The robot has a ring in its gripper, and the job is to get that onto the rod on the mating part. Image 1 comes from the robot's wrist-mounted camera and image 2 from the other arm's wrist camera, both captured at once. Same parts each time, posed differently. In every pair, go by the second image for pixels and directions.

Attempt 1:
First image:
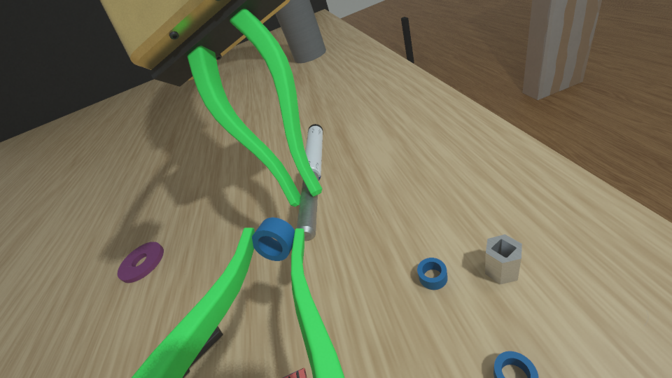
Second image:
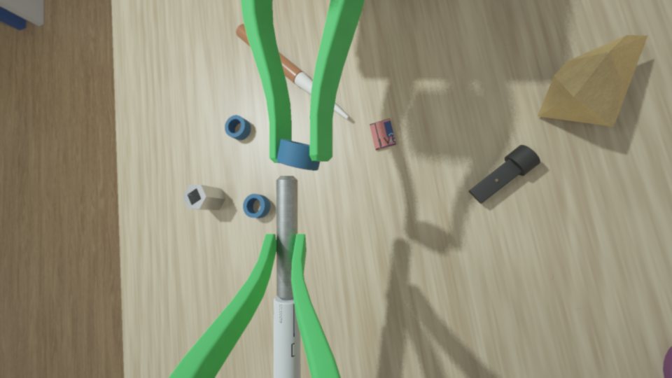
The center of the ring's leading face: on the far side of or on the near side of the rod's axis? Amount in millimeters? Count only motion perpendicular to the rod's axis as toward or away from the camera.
Near side, 13 mm
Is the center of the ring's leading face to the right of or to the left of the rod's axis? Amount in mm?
Right, 5 mm
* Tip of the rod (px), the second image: [287, 175]
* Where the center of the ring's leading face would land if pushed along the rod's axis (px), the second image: [297, 174]
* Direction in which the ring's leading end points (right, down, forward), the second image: [-0.23, 0.96, 0.17]
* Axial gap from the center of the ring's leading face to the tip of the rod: 4 mm

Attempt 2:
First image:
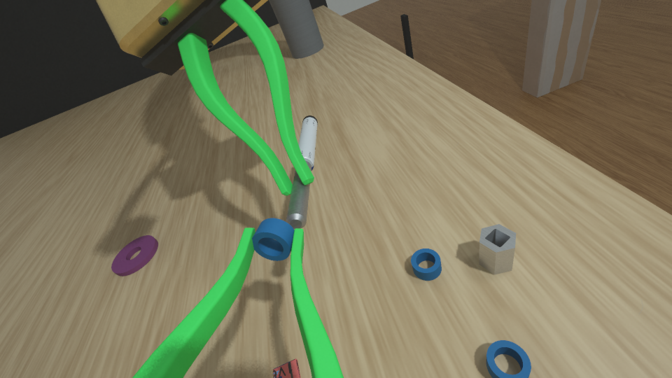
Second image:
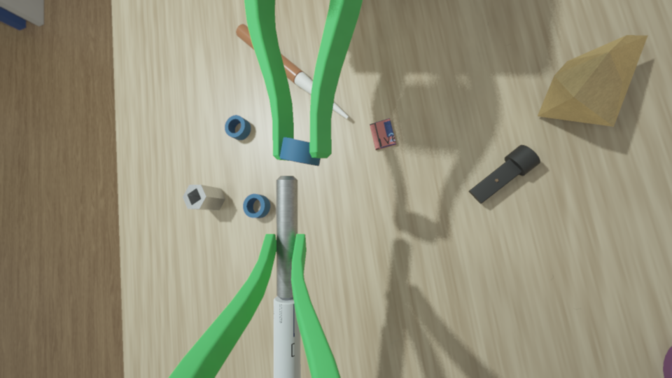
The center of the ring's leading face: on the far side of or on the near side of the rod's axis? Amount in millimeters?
Near side, 5 mm
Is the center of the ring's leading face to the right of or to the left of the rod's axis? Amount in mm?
Right, 6 mm
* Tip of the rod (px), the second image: [287, 175]
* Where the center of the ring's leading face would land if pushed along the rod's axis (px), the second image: [299, 175]
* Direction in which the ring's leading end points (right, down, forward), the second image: [-0.20, 0.98, 0.09]
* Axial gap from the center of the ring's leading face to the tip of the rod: 6 mm

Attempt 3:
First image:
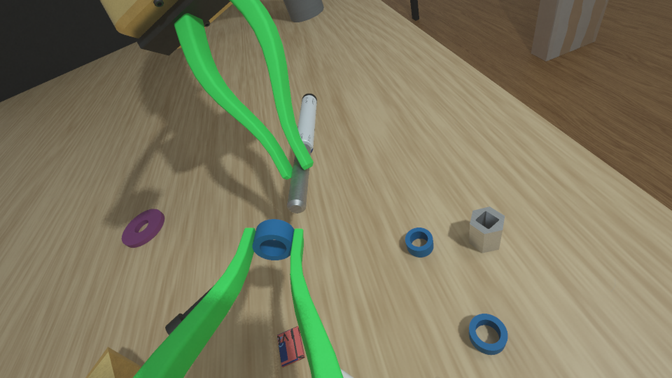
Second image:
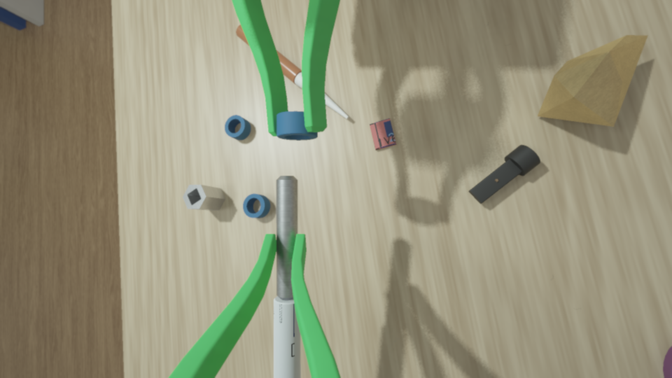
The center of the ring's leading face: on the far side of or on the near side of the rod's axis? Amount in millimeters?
Near side, 7 mm
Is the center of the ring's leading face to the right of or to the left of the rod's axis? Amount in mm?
Right, 5 mm
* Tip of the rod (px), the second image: [287, 175]
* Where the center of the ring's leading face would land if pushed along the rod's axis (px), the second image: [297, 175]
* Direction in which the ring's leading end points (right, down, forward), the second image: [0.01, 1.00, 0.00]
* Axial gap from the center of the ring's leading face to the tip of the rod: 17 mm
